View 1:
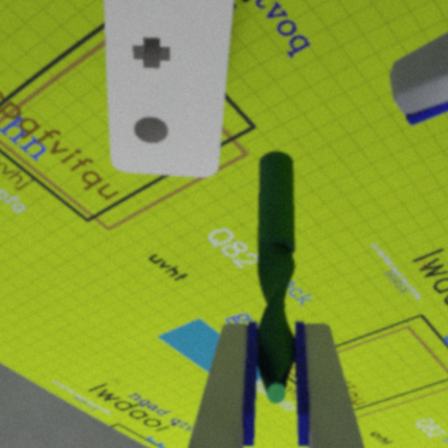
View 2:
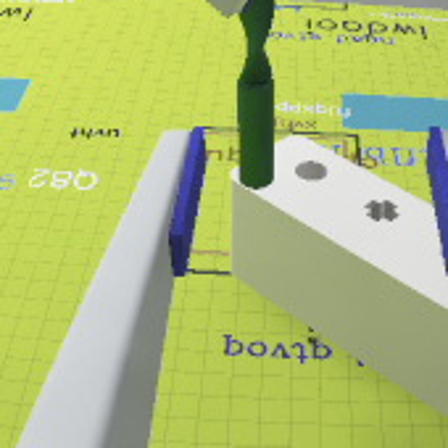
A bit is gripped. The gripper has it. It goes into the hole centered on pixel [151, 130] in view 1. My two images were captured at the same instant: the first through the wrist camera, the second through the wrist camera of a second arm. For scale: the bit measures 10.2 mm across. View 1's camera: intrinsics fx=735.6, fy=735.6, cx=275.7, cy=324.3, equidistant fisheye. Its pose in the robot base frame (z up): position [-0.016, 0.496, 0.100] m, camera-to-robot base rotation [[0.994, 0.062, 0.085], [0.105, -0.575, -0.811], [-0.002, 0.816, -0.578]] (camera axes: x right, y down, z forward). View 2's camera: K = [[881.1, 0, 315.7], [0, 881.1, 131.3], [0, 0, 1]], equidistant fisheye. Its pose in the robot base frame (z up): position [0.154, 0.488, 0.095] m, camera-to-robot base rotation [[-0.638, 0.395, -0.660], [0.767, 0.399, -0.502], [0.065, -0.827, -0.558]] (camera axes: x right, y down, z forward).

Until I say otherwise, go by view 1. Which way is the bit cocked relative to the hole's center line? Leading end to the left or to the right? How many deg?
0°
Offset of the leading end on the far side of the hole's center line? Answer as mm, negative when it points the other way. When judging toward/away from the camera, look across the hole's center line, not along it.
-12
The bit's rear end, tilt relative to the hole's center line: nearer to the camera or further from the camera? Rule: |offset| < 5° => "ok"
ok
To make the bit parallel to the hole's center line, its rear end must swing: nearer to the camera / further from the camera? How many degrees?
2° nearer
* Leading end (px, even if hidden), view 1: (276, 161)
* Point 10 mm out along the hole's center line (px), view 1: (147, 150)
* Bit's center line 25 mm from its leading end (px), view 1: (276, 224)
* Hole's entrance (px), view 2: (311, 170)
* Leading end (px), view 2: (256, 181)
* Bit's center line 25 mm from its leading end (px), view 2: (255, 108)
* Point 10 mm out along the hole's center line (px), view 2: (313, 147)
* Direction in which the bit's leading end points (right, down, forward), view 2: [-0.03, 0.84, 0.54]
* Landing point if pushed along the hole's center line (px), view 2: (254, 239)
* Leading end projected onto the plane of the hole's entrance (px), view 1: (276, 113)
